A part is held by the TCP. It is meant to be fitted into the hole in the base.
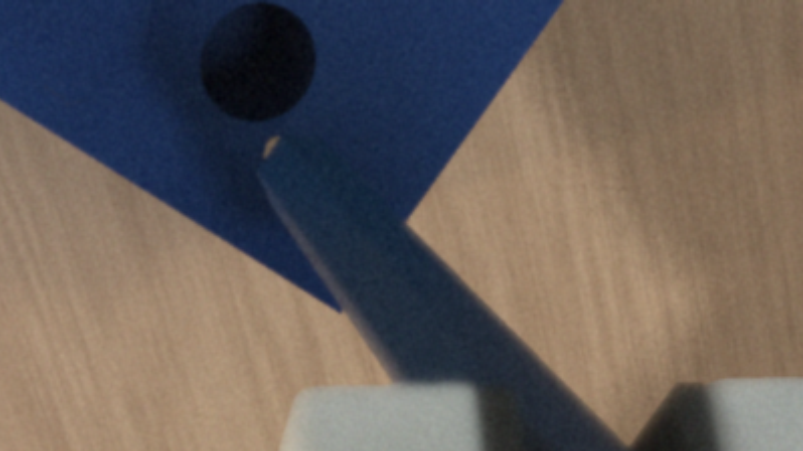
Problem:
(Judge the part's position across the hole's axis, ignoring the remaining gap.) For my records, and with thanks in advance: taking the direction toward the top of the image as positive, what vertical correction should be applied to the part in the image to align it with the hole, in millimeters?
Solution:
+5.9 mm
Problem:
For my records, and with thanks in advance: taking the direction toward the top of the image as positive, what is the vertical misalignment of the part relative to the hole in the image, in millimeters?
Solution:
-5.9 mm
